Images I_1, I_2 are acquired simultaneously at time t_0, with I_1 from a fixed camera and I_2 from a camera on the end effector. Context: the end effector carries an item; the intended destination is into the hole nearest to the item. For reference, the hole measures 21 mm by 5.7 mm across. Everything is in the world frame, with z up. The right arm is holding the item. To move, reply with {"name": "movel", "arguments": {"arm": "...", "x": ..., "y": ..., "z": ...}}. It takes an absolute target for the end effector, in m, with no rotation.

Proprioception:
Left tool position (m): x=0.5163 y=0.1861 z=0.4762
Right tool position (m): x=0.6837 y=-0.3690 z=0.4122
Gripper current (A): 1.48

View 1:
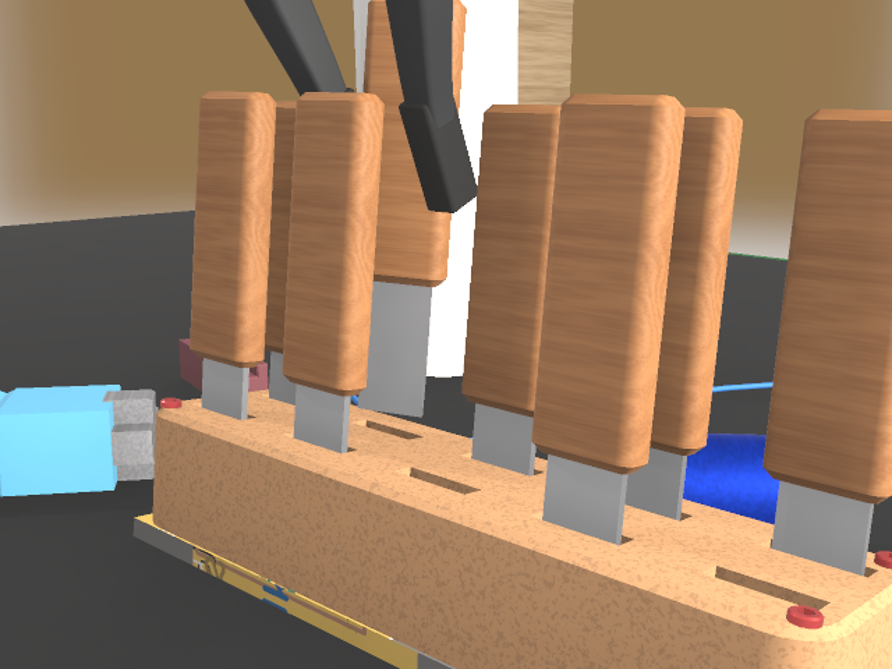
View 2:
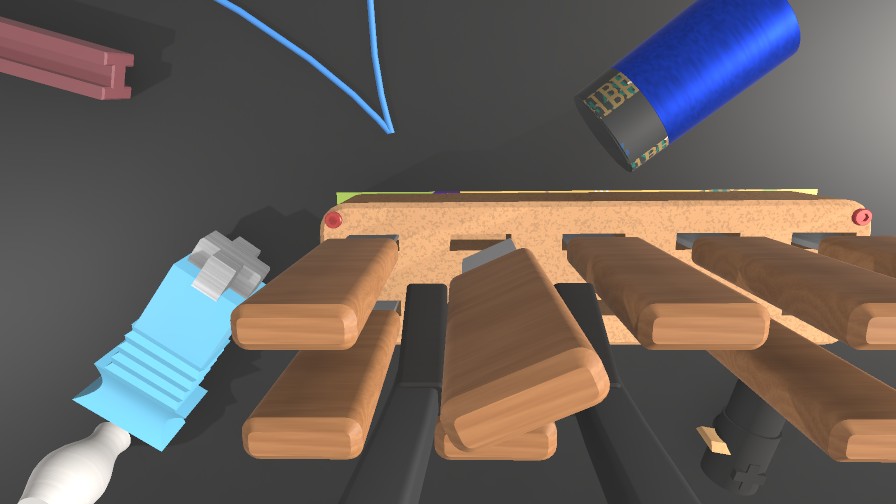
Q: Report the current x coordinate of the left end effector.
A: 0.5163
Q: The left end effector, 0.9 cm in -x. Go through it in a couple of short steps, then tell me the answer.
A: Now at x=0.5163 y=0.1861 z=0.4762
Move by x=-0.0090 y=0.0000 z=0.0000
x: 0.5163 - 0.0090 = 0.5073
y: 0.1861 + 0.0000 = 0.1861
z: 0.4762 + 0.0000 = 0.4762
=> {"name": "movel", "arguments": {"arm": "left", "x": 0.5073, "y": 0.1861, "z": 0.4762}}
